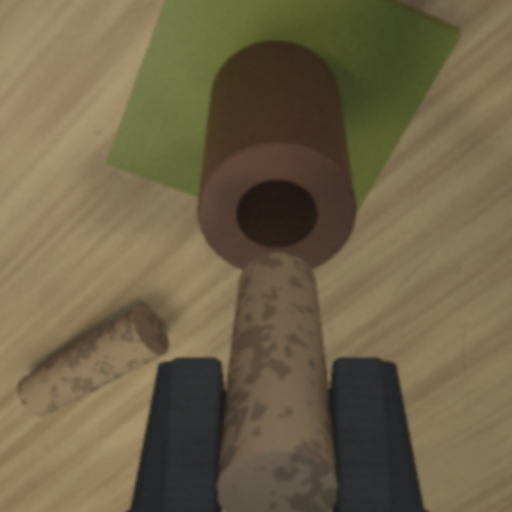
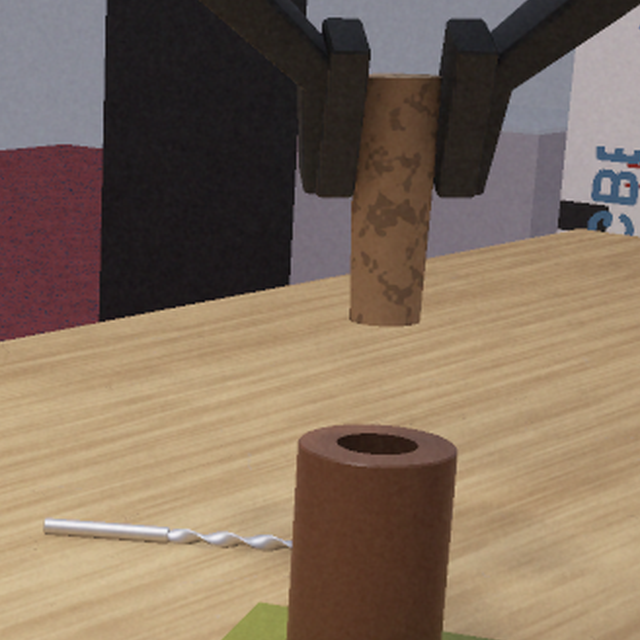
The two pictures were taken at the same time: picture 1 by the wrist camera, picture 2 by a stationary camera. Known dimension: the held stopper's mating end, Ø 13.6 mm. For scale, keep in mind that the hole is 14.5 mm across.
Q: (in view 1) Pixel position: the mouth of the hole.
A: (277, 214)
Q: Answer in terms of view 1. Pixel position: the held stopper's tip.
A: (277, 285)
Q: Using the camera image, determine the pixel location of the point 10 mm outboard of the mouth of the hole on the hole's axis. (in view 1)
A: (277, 247)
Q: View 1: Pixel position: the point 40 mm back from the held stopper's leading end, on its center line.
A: (277, 481)
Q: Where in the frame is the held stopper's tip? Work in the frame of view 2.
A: (384, 320)
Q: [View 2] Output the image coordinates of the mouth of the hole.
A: (377, 443)
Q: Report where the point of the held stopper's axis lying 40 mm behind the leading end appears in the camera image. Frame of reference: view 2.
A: (398, 85)
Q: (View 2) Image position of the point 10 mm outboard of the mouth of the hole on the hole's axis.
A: (381, 389)
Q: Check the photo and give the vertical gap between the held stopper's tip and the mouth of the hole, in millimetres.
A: 22.1 mm
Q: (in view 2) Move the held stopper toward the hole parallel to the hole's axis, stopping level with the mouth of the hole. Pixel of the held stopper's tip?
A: (375, 442)
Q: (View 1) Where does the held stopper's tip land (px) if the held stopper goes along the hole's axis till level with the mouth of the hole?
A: (276, 209)
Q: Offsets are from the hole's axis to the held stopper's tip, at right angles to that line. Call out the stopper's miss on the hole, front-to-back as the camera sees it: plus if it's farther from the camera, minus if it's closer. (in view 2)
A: +1.2 mm
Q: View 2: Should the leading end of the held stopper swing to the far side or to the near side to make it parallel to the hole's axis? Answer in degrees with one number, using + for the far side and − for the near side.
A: 1
